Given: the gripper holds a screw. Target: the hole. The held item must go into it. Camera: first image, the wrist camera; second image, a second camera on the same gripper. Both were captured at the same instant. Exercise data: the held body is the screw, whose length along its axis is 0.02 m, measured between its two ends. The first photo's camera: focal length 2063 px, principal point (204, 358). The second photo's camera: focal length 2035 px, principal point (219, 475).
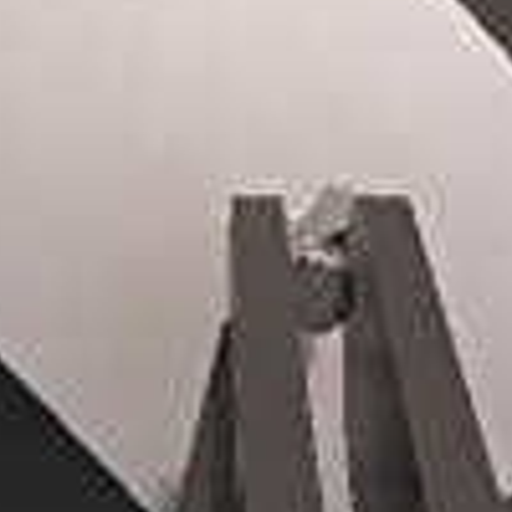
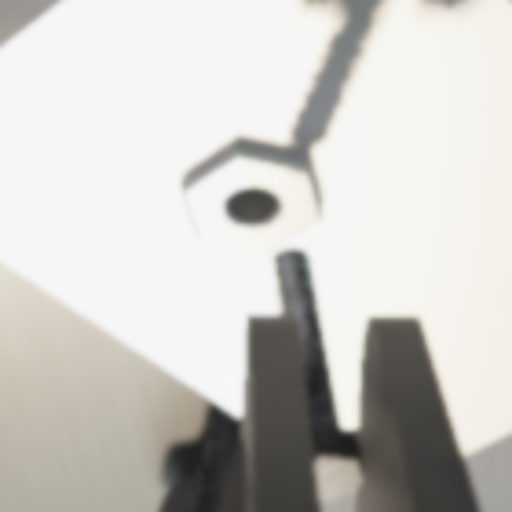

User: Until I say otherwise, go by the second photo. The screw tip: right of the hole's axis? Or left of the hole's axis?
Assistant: right

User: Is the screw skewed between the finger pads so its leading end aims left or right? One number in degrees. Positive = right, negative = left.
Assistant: -5

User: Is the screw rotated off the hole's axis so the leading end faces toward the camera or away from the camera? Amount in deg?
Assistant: away, 3°

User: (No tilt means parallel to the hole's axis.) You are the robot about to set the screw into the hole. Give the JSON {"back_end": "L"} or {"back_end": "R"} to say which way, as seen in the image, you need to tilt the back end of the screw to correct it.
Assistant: {"back_end": "L"}

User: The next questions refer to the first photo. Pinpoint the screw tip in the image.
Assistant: (320, 259)

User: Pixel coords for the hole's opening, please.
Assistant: (350, 255)

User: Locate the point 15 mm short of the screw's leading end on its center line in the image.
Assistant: (316, 285)

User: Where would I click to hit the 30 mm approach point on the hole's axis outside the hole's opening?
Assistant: (395, 280)

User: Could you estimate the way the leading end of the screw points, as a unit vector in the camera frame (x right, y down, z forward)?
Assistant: [0.07, -0.16, 0.98]

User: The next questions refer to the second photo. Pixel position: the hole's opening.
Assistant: (252, 207)

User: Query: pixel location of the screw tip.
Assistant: (290, 259)

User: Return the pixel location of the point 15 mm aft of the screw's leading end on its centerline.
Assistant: (318, 423)

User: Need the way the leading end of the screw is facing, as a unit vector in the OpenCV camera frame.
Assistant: [-0.10, -0.77, 0.63]

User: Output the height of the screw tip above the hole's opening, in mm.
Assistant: 5.0 mm

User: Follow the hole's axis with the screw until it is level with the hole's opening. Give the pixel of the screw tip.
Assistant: (288, 207)

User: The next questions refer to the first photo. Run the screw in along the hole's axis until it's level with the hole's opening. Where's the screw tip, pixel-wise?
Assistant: (315, 255)

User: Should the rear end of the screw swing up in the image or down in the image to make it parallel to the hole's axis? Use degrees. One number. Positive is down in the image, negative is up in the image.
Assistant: -3
